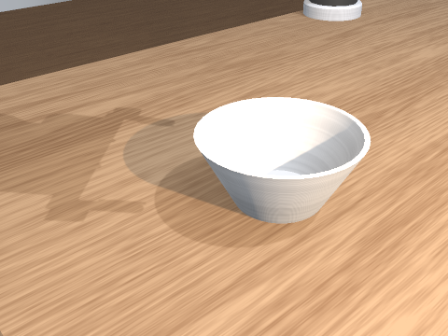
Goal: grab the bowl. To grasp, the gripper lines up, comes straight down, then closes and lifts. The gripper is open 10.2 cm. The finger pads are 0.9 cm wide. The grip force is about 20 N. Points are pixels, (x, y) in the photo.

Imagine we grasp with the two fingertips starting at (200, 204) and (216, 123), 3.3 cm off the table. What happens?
It slips out as the fingers close.
